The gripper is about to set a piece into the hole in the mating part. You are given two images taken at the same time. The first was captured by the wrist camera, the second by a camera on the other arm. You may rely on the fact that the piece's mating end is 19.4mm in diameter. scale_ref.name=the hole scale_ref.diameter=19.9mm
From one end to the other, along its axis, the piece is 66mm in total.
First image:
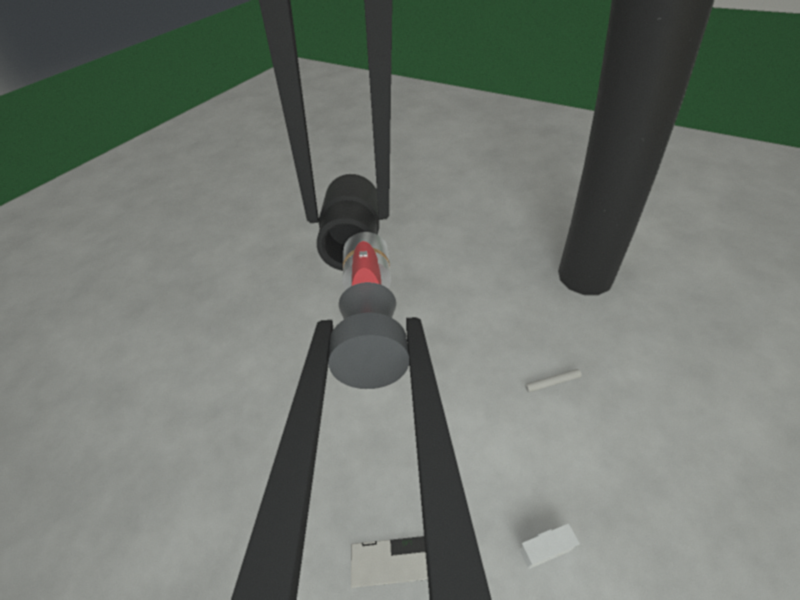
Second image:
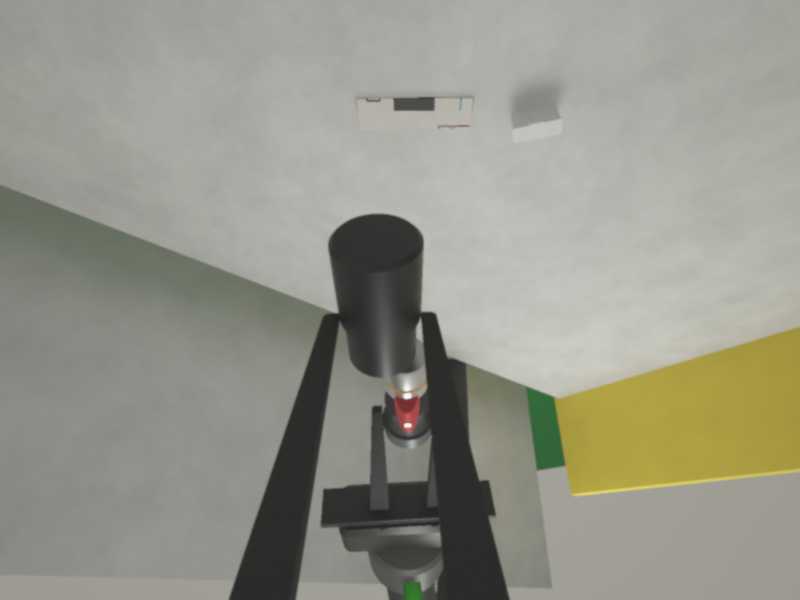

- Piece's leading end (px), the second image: x=404, y=353
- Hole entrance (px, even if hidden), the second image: x=382, y=350
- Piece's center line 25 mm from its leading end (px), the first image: x=367, y=285
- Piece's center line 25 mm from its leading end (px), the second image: x=406, y=384

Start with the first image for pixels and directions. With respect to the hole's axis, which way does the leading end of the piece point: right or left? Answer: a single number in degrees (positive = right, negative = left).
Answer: -3
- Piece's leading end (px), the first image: x=366, y=250
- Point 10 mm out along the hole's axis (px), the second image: x=383, y=365
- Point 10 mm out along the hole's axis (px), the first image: x=345, y=257
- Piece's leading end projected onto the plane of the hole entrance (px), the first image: x=366, y=246
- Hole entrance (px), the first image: x=346, y=245

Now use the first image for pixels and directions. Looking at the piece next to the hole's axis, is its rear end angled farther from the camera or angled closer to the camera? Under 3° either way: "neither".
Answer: Farther
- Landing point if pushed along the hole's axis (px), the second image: x=404, y=348

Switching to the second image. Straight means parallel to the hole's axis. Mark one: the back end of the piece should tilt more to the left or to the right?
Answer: left

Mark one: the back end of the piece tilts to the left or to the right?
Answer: right

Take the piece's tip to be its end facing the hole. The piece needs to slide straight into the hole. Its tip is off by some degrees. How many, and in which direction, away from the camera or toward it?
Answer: 5 degrees, toward the camera.
